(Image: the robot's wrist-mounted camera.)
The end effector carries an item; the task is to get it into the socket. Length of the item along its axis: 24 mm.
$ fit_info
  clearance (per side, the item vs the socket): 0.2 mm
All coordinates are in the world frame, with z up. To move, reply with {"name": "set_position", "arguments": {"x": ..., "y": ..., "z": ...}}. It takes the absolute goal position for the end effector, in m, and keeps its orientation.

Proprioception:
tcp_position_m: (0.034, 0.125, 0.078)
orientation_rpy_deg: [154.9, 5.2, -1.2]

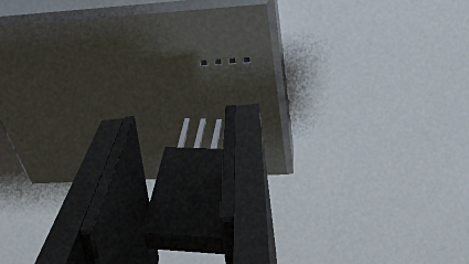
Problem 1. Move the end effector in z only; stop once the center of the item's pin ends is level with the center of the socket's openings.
{"name": "set_position", "arguments": {"x": 0.034, "y": 0.125, "z": 0.059}}
